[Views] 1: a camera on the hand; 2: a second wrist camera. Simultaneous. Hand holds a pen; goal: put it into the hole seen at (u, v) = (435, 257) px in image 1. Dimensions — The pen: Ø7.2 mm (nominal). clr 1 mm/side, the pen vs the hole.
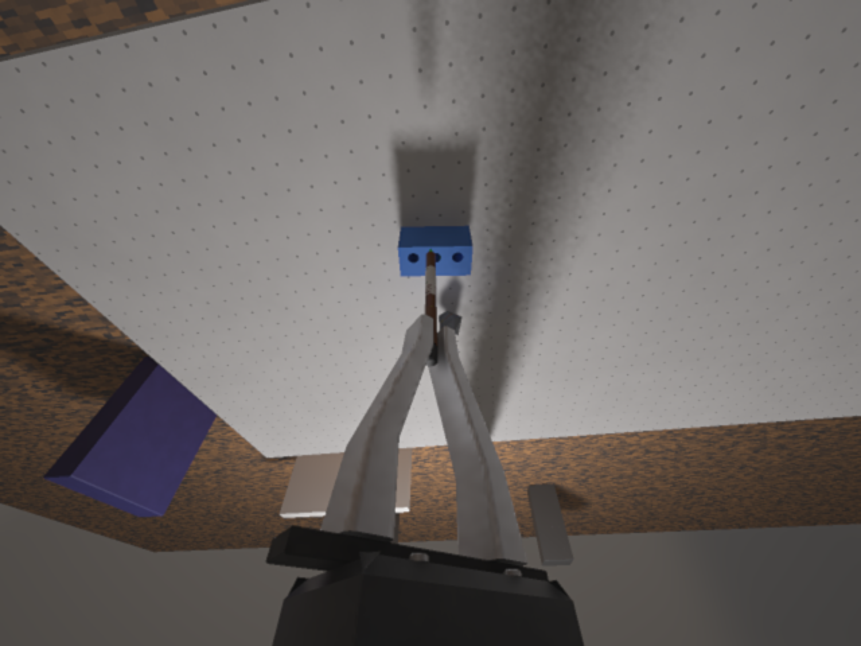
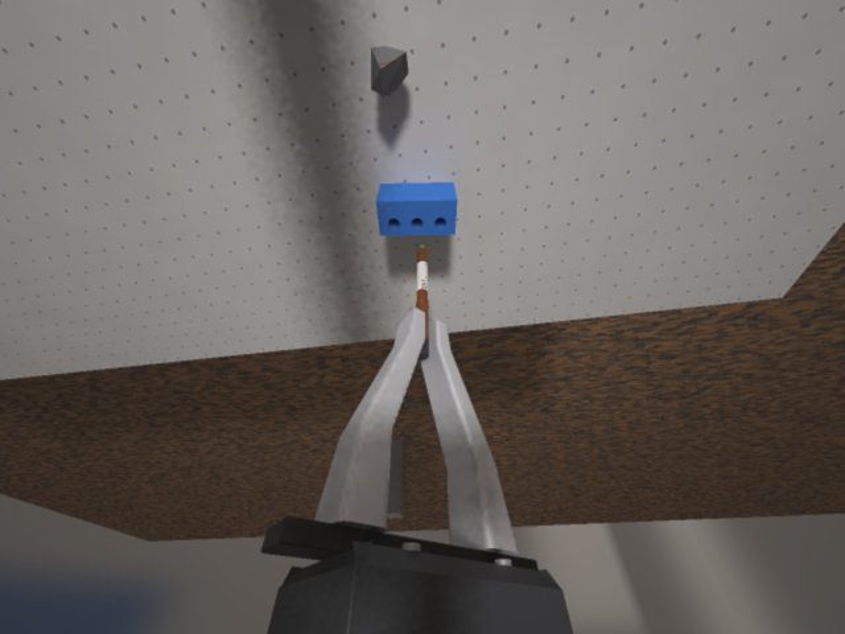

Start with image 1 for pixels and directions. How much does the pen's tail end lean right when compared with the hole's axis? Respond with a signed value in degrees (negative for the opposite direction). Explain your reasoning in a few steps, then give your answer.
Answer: Leading end at (430, 248)
50 mm back along its center line: (430, 289)
If it were straight, that would be at (430, 289)
The difference has a component of 0.0 px left
At about 1.58 px/mm, that's 0.0 / 1.58 = 0.0 mm
Its tail end leans asin(0.0 / 50) = 0° that way
=> 0
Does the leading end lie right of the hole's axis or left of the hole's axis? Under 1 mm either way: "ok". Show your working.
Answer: Leading end at (430, 248), hole at (435, 257)
Gap along the axis ≈ 8.8 mm
Pushed straight in, it lands at (430, 243)
Its miss has a component of 4.6 px left
Scale that way ≈ 1.28 px/mm
Offset = 4.6 / 1.28 = 3.6 mm
=> Left
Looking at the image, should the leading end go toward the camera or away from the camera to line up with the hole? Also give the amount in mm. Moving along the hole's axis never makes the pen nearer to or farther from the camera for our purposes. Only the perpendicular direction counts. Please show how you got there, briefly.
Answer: Image 1: leading end at (430, 248), hole at (435, 257)
Image 2: leading end at (422, 244), hole at (417, 223)
Let g be the gap along the axis, d the offset away from image 1's camera, and s the offset to the right in image 1
s ≈ -3.6 mm
In image 1 it looks -6.5 mm out along the axis: 0.53 g + 0.85 d + 0.01 s = -6.5
In image 2 it looks 15.5 mm out along the axis: 0.45 g - 0.89 d + 0.05 s = 15.5
Solving: g = 8.9 mm, d = -13.1 mm
=> Away, 13.1 mm
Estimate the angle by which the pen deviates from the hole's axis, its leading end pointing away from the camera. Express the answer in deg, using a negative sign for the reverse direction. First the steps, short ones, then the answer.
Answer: If it were straight, the pen would be seen about 30° from end-on
It's seen about 30° from end-on
Its tail end leans 30 - 30 = 0°
=> 0
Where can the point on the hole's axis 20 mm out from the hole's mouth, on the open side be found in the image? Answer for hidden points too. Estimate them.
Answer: (435, 272)
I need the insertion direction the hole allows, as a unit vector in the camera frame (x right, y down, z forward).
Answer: [0.00, -0.69, 0.73]
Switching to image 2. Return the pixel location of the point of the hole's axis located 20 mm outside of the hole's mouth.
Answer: (416, 236)
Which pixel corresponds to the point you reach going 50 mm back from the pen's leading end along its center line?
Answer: (422, 285)
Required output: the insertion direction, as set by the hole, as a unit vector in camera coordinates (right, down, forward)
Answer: [0.00, -0.69, 0.73]
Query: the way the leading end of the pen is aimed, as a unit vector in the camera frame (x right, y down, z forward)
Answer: [0.00, -0.69, 0.73]
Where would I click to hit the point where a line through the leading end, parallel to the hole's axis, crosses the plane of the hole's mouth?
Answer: (422, 239)
